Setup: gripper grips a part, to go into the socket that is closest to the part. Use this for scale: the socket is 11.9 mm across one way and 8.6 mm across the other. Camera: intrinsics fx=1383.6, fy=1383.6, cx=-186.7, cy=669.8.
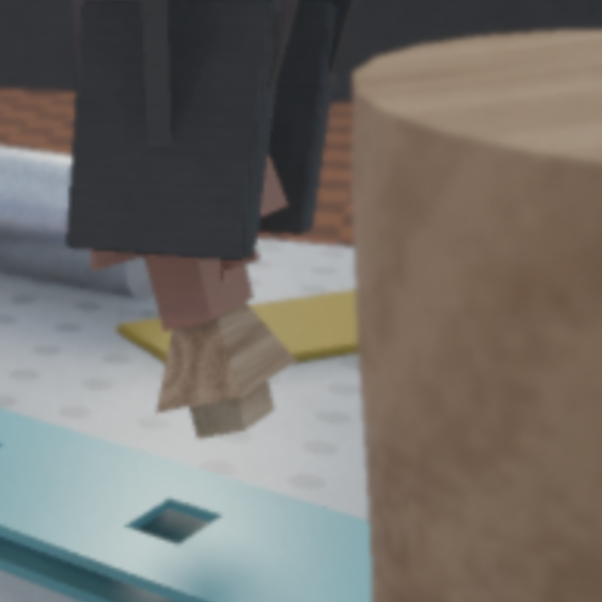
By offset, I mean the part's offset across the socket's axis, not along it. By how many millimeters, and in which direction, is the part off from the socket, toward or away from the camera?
4.9 mm away from the camera
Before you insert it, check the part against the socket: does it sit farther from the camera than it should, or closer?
Farther
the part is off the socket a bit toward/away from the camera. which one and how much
away, 4.9 mm
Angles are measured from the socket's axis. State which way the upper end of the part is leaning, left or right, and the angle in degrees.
Left, 21 degrees
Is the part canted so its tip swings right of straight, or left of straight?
Right
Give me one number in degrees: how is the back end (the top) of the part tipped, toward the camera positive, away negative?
-12°
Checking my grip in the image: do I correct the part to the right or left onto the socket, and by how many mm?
Left, 6.8 mm
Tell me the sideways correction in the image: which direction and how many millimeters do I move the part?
Left, 6.8 mm
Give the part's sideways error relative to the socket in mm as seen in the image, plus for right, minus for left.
+6.8 mm
